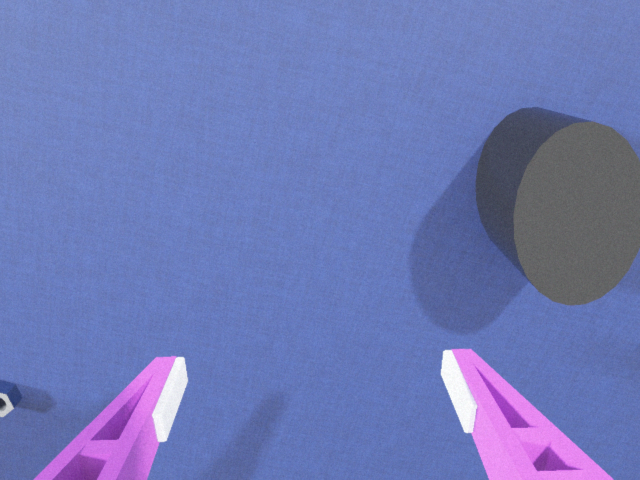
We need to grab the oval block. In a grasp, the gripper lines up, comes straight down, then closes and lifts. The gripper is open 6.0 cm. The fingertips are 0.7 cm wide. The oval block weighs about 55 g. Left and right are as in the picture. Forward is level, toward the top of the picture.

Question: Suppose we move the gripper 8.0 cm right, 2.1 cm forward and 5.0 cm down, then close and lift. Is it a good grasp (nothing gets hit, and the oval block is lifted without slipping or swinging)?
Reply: Yes
